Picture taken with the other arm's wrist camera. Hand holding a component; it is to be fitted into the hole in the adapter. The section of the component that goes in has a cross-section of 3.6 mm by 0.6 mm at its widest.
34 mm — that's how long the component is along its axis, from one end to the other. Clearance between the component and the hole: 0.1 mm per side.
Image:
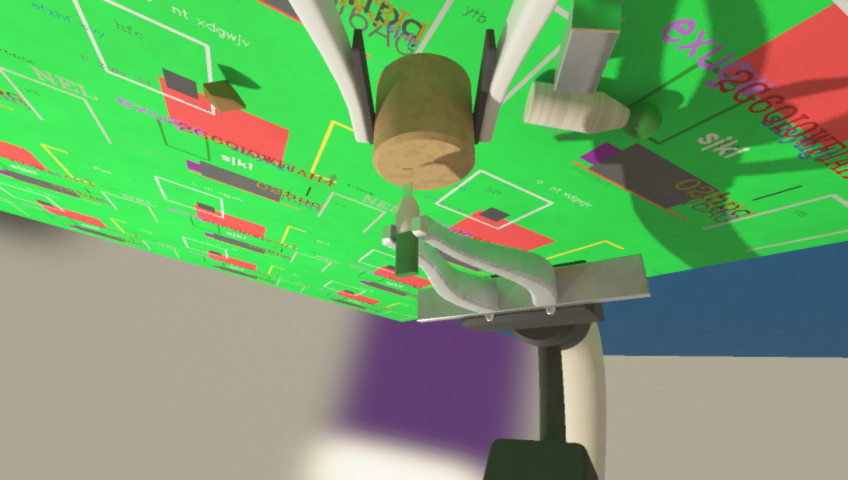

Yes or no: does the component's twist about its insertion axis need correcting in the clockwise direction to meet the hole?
Yes
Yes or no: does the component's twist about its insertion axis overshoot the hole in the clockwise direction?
No
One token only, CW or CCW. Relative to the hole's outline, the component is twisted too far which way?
CCW
